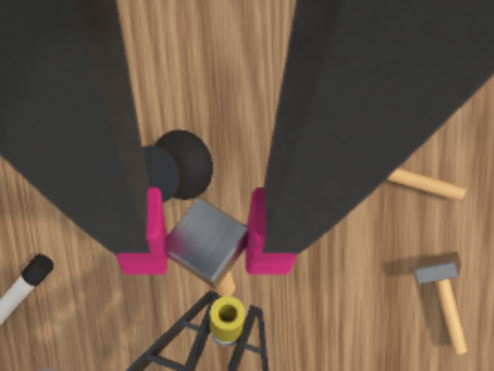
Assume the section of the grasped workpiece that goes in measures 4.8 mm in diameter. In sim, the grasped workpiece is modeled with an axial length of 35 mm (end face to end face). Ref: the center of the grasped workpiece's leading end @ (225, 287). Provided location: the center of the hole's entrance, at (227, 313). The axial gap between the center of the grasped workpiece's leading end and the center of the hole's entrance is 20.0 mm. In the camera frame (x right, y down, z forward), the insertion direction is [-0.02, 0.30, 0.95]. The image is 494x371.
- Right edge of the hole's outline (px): (237, 313)
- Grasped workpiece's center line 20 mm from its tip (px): (214, 261)
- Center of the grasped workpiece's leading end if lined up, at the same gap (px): (229, 292)
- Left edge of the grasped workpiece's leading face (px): (216, 287)
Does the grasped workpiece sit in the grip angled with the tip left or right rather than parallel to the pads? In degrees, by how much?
8 deg right
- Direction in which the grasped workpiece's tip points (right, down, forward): [0.12, 0.29, 0.95]
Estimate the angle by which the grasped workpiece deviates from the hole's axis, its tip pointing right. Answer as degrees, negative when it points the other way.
8
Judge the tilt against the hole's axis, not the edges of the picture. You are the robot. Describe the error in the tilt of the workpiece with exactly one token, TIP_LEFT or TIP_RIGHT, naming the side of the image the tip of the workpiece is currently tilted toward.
TIP_RIGHT
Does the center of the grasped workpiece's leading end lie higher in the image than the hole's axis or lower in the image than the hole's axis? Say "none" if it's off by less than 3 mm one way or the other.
none
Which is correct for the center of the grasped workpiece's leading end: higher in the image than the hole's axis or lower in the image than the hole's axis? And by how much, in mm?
1.3 mm higher
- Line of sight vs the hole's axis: 15 deg
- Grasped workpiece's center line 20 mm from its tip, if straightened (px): (227, 261)
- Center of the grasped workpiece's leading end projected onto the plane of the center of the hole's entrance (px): (223, 308)
